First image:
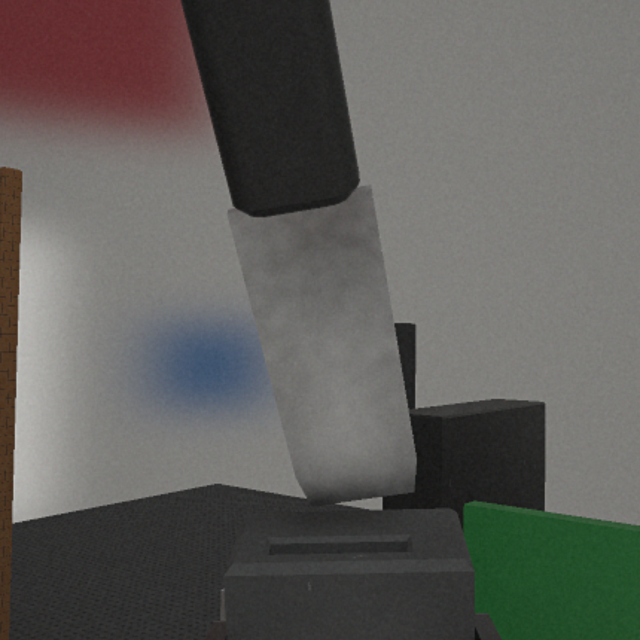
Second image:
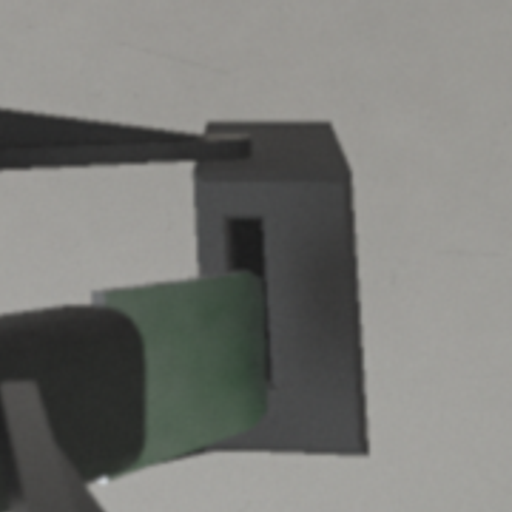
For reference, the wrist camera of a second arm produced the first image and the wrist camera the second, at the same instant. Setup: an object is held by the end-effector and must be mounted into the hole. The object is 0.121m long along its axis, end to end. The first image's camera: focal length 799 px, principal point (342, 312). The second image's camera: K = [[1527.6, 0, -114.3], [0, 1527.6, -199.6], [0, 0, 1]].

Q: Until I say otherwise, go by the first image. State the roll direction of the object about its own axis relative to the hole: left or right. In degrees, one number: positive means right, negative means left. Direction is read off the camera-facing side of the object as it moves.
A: 0

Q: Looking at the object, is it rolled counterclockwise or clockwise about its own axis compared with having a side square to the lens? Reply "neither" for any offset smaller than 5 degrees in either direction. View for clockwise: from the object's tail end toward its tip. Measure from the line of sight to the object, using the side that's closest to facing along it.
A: clockwise

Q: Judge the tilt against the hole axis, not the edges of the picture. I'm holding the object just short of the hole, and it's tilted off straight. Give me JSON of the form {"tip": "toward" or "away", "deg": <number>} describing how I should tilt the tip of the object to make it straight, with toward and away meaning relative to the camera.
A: {"tip": "toward", "deg": 19}

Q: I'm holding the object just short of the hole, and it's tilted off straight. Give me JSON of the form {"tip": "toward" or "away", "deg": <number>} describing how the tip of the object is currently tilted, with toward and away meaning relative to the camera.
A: {"tip": "away", "deg": 19}

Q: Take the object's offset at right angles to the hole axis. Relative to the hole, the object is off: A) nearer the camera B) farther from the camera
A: B

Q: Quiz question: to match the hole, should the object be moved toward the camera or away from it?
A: Toward it

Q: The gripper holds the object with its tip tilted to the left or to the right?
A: The tip is tilted to the right.
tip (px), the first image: (362, 497)
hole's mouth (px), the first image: (338, 544)
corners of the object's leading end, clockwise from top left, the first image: (311, 503), (413, 488), (414, 492), (311, 506)
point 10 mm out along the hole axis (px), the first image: (336, 495)
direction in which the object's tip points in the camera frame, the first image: [0.17, 0.87, 0.47]
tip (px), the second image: (262, 344)
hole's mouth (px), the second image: (250, 300)
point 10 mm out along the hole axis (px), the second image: (250, 314)
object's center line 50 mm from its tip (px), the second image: (136, 375)
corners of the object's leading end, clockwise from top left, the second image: (257, 278), (263, 279), (267, 410), (261, 410)
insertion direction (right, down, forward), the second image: [0.23, 0.09, 0.97]
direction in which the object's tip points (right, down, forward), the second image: [0.54, 0.20, 0.82]
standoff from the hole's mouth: 8.7 mm
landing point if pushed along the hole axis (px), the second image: (262, 331)
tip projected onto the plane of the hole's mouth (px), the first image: (363, 540)

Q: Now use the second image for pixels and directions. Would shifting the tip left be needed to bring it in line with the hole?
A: yes

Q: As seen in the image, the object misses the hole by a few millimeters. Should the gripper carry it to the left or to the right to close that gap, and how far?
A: To the left, 1.8 mm

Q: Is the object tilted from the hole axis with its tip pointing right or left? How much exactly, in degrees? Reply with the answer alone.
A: right, 19 degrees

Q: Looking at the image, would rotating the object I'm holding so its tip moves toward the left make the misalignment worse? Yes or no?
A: No

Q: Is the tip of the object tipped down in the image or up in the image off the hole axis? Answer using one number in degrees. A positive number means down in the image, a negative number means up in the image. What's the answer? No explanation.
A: 7
